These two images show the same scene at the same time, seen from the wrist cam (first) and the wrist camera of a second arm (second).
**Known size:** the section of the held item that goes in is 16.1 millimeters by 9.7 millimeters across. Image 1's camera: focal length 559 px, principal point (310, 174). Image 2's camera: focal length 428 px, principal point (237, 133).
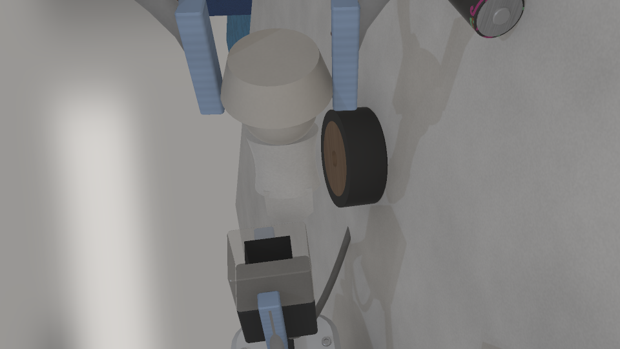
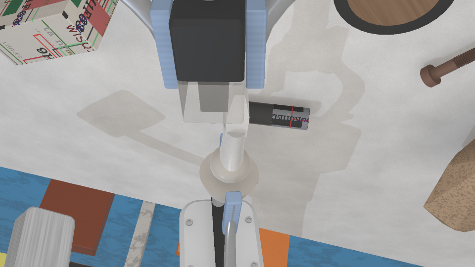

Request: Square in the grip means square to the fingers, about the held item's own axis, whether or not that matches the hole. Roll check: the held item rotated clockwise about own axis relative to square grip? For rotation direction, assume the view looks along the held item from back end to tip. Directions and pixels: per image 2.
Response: No
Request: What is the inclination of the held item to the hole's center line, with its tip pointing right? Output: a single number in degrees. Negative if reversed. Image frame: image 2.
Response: 5
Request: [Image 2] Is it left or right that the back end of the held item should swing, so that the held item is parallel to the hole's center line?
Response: Right
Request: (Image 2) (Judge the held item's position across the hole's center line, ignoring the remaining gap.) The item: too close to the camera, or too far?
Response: Too far
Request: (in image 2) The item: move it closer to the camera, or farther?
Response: Closer
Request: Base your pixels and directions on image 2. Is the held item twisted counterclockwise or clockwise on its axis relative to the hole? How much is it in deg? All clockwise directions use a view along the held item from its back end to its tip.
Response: Clockwise, 3°
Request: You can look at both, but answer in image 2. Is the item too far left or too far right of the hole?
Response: right
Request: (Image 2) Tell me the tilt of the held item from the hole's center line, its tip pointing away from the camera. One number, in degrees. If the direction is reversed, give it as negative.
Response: -1
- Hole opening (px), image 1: (267, 249)
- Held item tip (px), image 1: (291, 217)
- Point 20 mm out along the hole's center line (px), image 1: (261, 213)
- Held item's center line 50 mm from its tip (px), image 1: (280, 119)
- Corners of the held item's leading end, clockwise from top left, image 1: (281, 213), (301, 211), (301, 221), (281, 222)
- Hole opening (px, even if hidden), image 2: (215, 96)
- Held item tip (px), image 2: (239, 89)
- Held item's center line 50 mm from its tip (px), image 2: (230, 159)
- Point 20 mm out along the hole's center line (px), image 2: (217, 129)
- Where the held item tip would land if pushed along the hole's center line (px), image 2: (239, 79)
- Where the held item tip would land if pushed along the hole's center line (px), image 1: (292, 226)
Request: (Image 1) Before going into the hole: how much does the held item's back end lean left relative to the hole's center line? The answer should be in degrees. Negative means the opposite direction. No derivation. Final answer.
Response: 0
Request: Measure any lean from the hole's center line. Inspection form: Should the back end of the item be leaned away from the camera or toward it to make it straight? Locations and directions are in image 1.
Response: The back end should be leaned 5° away from the camera.
